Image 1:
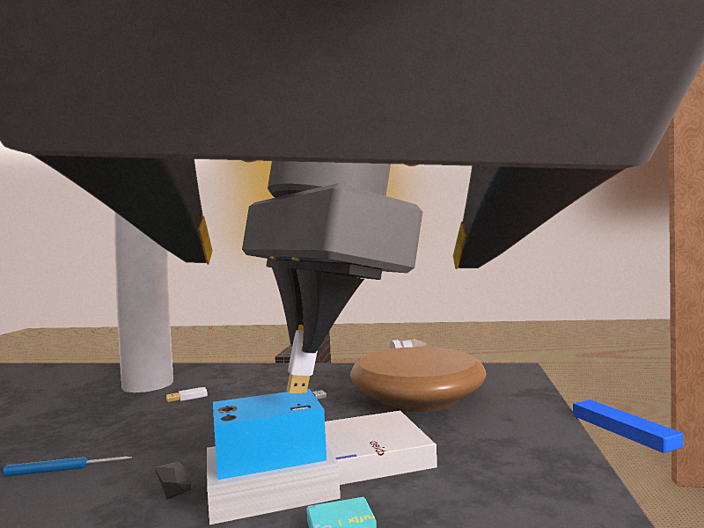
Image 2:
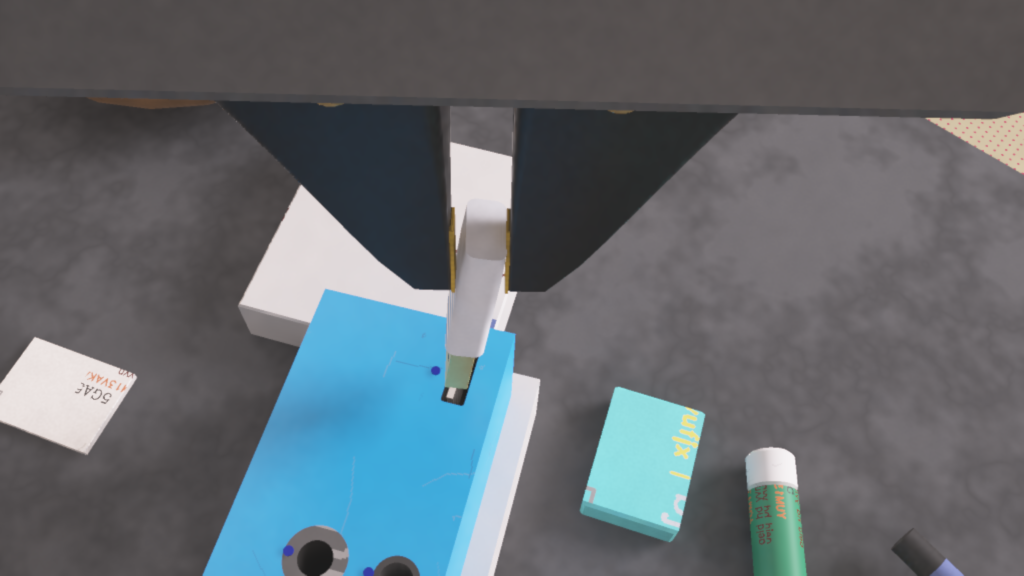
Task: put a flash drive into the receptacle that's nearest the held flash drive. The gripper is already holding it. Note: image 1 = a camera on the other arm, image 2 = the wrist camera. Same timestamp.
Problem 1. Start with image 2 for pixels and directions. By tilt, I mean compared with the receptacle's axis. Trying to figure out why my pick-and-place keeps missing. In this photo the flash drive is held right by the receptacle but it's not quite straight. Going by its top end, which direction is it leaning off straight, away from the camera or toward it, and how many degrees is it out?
Away from the camera, 10°

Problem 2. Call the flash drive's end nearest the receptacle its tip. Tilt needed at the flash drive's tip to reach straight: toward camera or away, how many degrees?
Away, 10°

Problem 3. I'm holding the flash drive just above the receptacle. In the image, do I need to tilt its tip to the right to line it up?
Yes

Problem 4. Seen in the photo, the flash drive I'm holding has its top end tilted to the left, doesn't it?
No

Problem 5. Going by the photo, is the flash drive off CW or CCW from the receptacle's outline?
It's off 14° CCW.

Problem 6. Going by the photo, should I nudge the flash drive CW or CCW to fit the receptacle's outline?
Nudge it 14° CW.

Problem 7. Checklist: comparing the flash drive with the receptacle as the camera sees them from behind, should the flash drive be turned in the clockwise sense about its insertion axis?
Yes

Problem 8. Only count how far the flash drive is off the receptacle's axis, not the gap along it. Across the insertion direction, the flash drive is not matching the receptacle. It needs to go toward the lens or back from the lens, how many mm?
Back from the lens, 2 mm.

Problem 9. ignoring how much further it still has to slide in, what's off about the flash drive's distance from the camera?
it's too close
